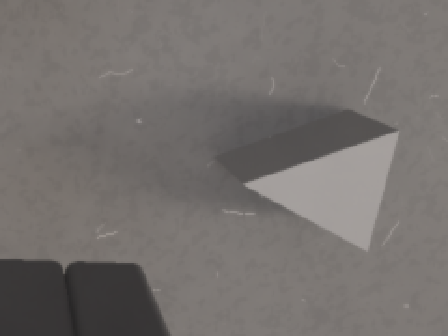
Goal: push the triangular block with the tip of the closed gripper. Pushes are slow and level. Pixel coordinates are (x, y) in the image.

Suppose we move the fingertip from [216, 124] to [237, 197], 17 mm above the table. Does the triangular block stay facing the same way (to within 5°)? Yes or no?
No
